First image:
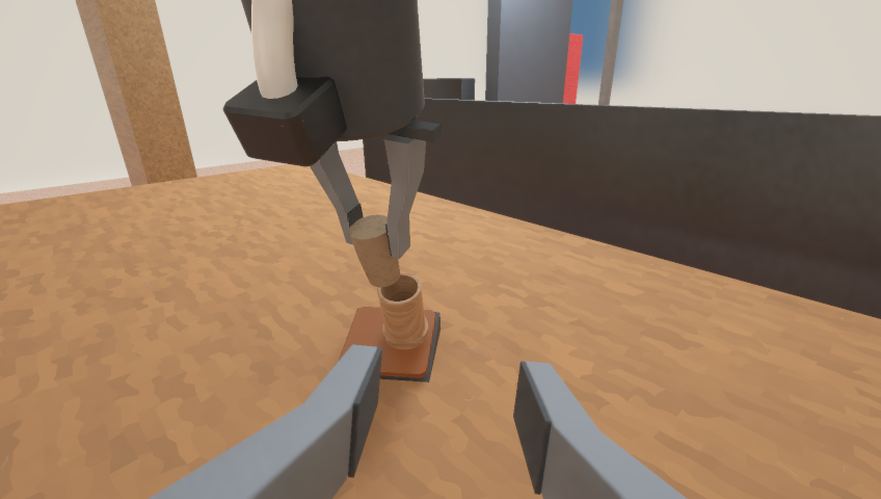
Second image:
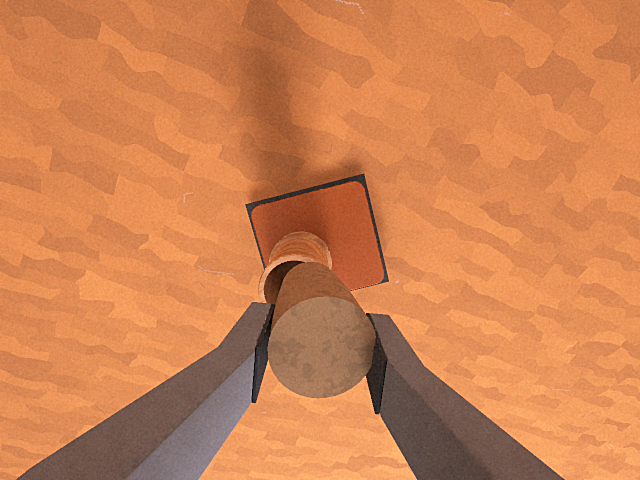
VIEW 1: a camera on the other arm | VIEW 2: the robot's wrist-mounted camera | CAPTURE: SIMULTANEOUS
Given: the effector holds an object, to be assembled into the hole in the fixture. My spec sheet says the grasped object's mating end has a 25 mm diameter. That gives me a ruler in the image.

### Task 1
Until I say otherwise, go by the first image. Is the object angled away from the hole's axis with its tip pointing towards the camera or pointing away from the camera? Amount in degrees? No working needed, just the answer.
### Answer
Towards, 4 degrees
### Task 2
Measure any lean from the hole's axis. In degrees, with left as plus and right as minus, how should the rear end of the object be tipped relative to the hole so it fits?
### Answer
-5°
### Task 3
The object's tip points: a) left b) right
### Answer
b
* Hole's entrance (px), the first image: (399, 287)
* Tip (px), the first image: (384, 276)
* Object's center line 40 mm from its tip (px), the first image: (370, 226)
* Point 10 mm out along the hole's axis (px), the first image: (397, 277)
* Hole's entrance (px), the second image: (294, 290)
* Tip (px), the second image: (310, 289)
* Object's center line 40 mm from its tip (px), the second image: (323, 348)
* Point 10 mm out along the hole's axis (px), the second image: (292, 299)
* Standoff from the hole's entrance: 13.4 mm
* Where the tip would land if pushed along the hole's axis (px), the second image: (311, 278)
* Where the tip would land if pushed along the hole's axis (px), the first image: (387, 290)
